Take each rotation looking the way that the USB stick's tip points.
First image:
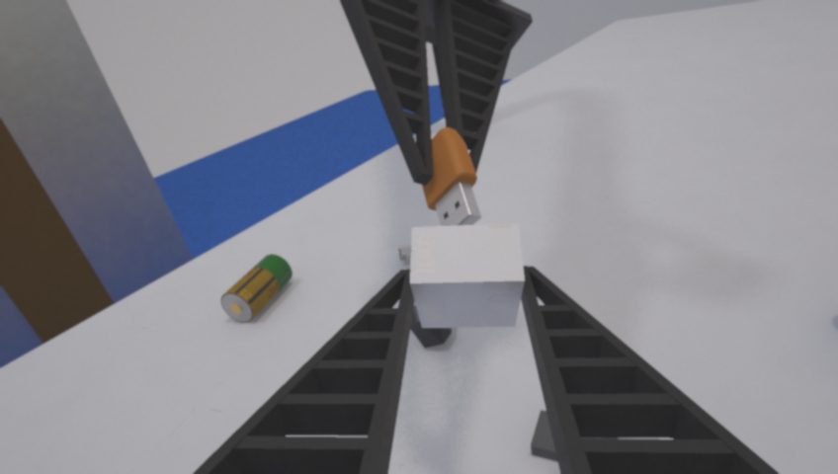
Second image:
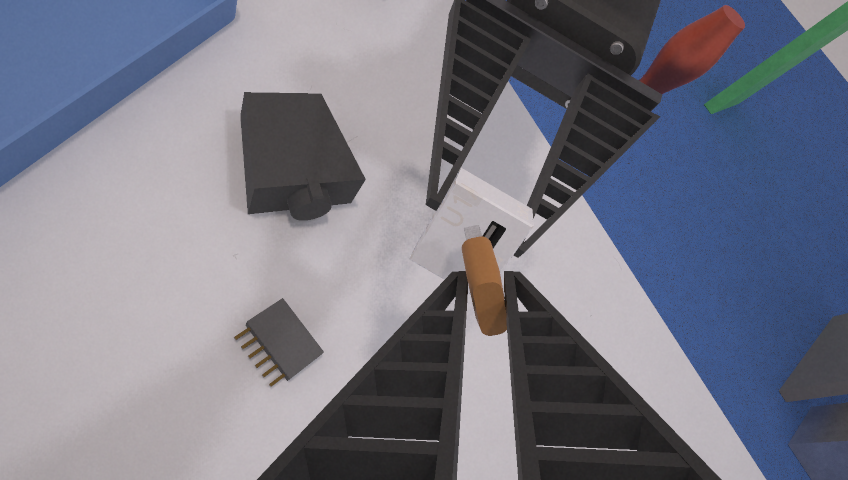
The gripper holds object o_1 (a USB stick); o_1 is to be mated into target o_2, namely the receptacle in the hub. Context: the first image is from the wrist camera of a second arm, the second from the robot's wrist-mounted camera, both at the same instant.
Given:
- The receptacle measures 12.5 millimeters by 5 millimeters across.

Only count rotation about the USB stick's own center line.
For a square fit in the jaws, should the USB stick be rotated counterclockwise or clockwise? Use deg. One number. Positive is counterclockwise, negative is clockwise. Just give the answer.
-9

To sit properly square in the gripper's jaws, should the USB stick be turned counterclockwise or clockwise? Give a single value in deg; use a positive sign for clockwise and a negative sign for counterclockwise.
9
